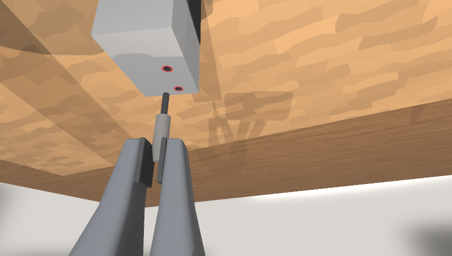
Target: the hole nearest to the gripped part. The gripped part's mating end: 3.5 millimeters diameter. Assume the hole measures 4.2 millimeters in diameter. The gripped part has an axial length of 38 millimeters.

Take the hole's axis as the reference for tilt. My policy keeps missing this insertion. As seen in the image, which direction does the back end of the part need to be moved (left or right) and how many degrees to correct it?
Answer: Right, 2 degrees
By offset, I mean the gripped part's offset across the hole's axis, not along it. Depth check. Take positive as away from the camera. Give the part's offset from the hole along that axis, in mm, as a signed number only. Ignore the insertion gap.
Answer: +1.6
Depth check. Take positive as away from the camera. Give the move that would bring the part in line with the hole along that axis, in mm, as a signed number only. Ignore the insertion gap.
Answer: -1.6
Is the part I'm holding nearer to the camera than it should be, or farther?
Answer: It's farther than it should be.
